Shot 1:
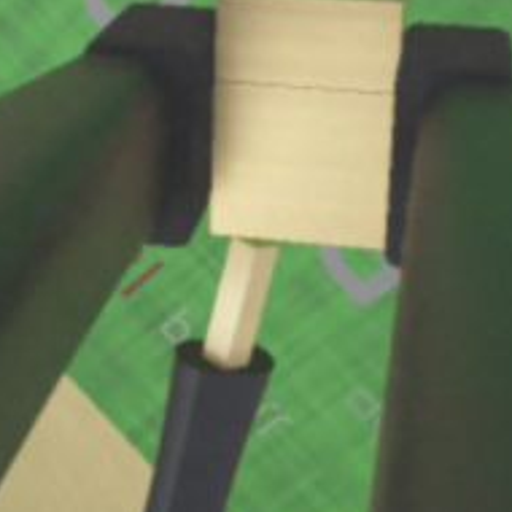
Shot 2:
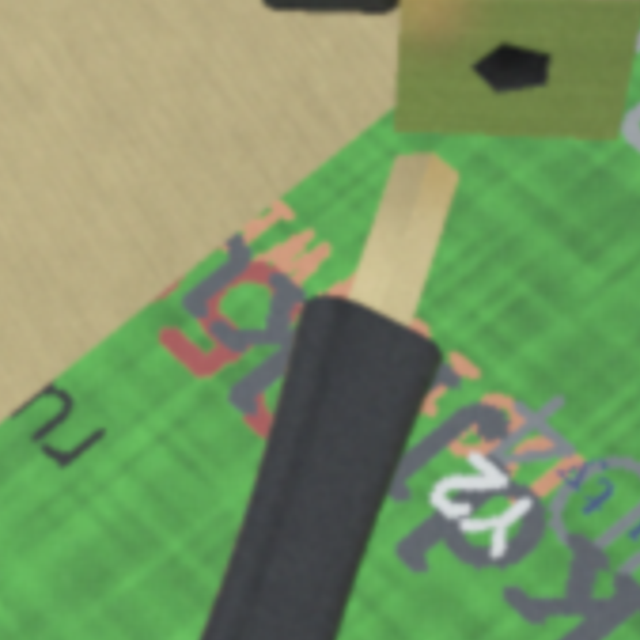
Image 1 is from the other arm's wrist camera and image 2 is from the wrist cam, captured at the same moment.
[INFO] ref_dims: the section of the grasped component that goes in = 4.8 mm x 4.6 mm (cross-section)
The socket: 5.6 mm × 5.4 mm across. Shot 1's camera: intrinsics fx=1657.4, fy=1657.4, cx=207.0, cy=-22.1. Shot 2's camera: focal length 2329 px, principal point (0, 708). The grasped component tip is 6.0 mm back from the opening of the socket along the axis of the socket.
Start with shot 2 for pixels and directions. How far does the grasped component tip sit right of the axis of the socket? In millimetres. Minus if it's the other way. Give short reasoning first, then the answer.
Tip at (426, 170), socket at (513, 68)
Gap along the axis ≈ 6.0 mm
Pushed straight in, it lands at (432, 102)
Its miss has a component of 77.8 px left
Scale that way ≈ 13.83 px/mm
Offset = 77.8 / 13.83 = 5.6 mm
Answer: -5.6

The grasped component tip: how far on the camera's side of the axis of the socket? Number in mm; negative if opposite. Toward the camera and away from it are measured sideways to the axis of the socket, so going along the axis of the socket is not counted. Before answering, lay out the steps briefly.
Shot 2: tip at (426, 170), socket at (513, 68)
Shot 1: tip at (255, 237), socket at (307, 206)
Let g be the gap along the axis, d the offset away from shot 2's camera, and s the offset to the right in shot 2
s ≈ -5.6 mm
In shot 2 it looks 7.3 mm out along the axis: 0.8 g + 0.6 d + 0.01 s = 7.3
In shot 1 it looks 3.5 mm out along the axis: 0.91 g - 0.41 d + 0.04 s = 3.5
Solving: g = 6.0 mm, d = 4.3 mm
Answer: -4.3

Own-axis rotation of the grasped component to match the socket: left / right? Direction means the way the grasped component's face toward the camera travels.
Left

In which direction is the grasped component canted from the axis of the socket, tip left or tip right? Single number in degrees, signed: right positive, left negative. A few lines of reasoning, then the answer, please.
Tip at (426, 170)
30 mm back along its center line: (307, 524)
If it were straight, that would be at (394, 536)
The difference has a component of 87.9 px left
At about 14.53 px/mm, that's 87.9 / 14.53 = 6.0 mm
Its tail end leans asin(6.0 / 30) = 12° that way, so its tip points right
Answer: 12

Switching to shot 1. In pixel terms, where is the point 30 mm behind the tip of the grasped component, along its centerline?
(192, 479)

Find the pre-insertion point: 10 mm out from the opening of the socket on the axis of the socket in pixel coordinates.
(303, 297)

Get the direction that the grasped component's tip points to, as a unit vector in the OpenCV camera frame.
[0.22, -0.92, -0.32]

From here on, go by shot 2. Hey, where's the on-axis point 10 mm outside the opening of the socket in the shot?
(504, 185)

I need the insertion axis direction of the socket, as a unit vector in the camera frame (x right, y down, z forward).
[0.14, -0.93, 0.35]

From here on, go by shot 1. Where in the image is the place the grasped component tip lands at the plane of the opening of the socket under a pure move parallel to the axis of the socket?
(257, 183)
